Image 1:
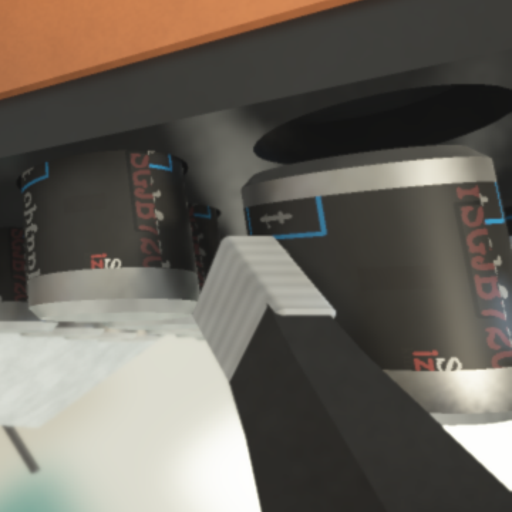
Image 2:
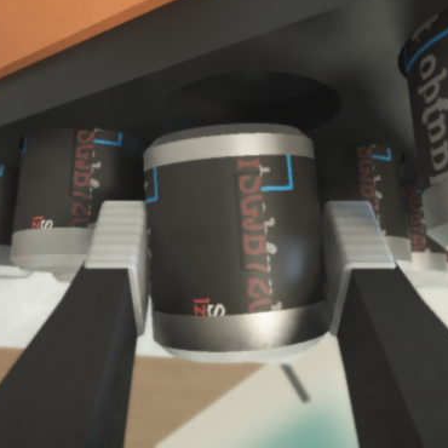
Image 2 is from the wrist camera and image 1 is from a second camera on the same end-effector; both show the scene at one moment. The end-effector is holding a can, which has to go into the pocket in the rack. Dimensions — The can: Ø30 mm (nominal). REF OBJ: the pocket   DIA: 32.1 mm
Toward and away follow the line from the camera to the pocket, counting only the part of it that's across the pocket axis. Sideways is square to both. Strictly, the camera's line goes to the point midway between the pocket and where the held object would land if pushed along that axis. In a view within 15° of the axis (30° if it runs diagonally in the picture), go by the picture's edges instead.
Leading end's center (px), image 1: (350, 164)
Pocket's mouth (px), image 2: (251, 111)
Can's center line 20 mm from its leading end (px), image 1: (374, 296)
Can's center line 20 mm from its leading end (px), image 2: (235, 252)
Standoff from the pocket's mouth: 5.4 mm
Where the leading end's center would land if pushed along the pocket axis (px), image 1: (343, 131)
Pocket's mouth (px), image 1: (372, 131)
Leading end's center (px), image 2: (226, 139)

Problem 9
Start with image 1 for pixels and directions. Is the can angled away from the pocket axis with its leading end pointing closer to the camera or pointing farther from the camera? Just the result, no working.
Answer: Closer

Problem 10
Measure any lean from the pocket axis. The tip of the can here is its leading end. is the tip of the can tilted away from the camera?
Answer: no
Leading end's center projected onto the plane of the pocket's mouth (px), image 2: (226, 111)
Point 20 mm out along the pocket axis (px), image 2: (253, 220)

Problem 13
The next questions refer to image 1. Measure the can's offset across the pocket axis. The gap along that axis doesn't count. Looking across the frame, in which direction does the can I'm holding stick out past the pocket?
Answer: To the left.

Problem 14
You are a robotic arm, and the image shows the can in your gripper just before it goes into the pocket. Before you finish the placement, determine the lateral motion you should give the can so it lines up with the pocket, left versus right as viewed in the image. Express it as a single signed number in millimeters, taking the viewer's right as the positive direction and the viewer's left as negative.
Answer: +3.5 mm
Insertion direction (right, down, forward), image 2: [0.00, -0.96, 0.28]
